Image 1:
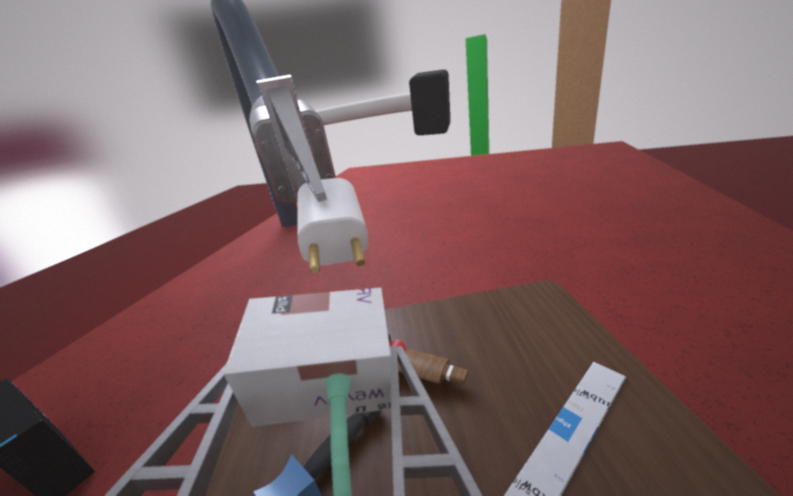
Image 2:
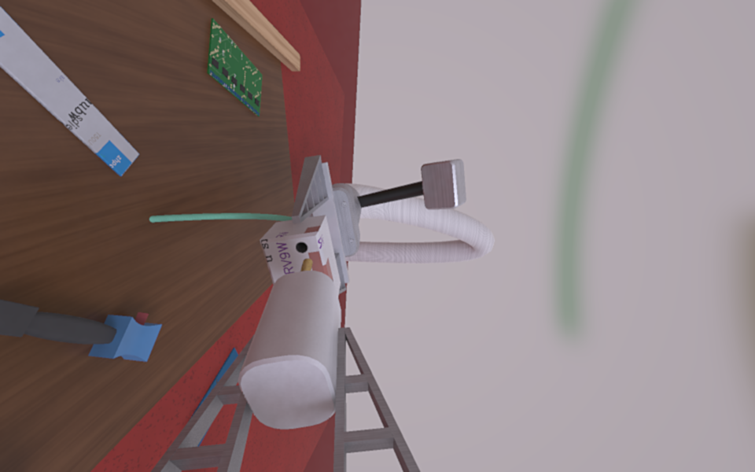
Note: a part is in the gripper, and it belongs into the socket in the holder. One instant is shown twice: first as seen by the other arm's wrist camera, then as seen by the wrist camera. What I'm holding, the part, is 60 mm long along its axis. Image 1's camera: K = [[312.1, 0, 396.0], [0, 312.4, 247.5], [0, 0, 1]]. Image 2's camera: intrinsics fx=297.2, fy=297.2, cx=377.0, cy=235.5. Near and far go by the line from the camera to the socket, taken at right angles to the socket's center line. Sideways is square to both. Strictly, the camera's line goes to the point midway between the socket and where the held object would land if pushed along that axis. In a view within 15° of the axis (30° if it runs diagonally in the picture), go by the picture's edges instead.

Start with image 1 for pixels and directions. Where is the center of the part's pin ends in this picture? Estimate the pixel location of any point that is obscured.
(338, 266)
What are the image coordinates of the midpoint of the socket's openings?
(339, 307)
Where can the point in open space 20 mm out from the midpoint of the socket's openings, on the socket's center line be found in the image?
(340, 274)
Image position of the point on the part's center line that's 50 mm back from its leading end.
(328, 208)
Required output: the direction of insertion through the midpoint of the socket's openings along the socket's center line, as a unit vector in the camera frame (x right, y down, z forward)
[0.13, 0.58, -0.81]
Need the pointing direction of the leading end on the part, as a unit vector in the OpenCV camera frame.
[0.25, 0.59, -0.77]
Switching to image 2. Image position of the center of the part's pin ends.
(312, 278)
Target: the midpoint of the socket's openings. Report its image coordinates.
(306, 263)
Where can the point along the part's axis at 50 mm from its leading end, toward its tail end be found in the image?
(295, 368)
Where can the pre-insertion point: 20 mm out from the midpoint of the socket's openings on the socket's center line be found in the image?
(297, 282)
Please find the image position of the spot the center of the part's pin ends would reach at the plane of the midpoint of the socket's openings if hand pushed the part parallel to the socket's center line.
(318, 262)
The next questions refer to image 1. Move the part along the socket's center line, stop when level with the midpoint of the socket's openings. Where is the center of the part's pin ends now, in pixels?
(337, 295)
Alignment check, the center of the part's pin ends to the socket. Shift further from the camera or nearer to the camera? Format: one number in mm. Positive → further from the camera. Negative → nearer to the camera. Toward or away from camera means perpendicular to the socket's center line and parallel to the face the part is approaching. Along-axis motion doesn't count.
6.5
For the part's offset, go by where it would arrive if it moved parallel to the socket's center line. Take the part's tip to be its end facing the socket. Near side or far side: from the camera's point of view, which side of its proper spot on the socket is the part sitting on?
Near side
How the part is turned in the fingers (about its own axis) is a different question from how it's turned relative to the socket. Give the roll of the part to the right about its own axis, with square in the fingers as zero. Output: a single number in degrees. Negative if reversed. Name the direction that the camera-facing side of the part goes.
6
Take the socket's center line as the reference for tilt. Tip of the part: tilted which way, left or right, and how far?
7° to the right
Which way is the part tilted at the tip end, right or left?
Right
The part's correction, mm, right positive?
1.0 mm
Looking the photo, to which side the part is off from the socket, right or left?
Left
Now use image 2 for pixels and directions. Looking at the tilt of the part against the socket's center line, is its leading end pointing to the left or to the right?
left
